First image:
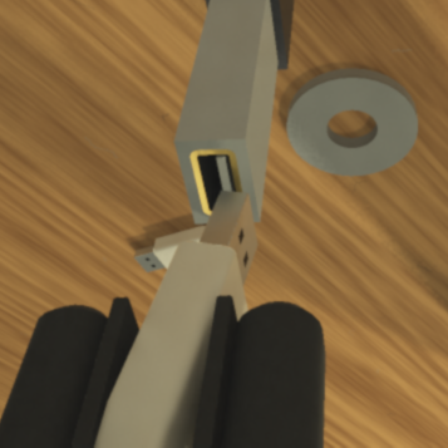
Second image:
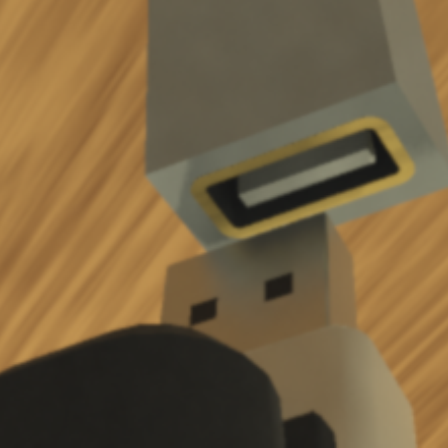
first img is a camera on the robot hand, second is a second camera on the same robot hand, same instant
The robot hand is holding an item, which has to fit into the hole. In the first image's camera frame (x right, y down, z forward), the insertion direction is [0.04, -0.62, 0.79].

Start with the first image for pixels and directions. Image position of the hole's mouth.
(218, 183)
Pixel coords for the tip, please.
(240, 217)
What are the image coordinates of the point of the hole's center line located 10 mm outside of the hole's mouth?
(210, 233)
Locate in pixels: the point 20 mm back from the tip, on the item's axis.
(197, 327)
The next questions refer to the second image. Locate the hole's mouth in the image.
(301, 179)
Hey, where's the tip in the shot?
(258, 260)
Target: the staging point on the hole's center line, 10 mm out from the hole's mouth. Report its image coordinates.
(316, 308)
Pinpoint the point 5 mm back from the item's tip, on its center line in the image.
(256, 316)
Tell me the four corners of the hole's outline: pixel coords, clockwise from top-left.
(202, 187), (372, 125), (402, 171), (235, 230)
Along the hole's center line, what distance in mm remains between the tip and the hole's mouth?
2.7 mm
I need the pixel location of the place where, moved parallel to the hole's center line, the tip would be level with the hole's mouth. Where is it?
(256, 228)
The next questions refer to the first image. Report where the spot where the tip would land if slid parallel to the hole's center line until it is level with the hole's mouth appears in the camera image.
(242, 204)
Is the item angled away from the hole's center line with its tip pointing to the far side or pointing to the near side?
Near side
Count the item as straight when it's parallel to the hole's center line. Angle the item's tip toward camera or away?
away
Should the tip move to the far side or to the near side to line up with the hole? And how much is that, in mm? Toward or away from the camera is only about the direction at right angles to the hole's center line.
4.0 mm to the near side
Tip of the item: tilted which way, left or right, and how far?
10.4° to the right
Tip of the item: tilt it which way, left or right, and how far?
10.4° to the left
